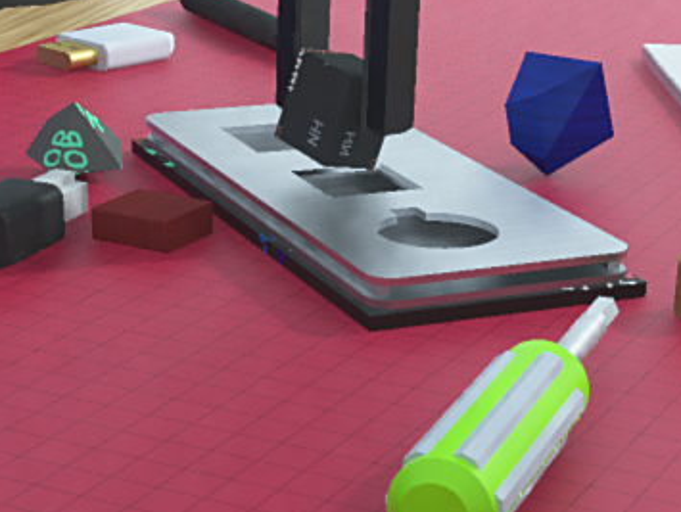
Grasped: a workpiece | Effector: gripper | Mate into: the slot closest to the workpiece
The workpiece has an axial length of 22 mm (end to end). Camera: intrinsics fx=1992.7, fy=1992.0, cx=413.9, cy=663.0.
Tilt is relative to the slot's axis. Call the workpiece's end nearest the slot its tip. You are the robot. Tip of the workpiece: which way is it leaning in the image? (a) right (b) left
b
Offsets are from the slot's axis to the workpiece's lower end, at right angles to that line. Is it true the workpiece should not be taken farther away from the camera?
Yes
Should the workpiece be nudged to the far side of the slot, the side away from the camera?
No
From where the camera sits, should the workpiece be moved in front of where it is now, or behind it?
in front
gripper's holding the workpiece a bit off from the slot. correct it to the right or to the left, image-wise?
to the right
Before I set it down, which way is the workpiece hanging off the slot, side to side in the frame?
Left
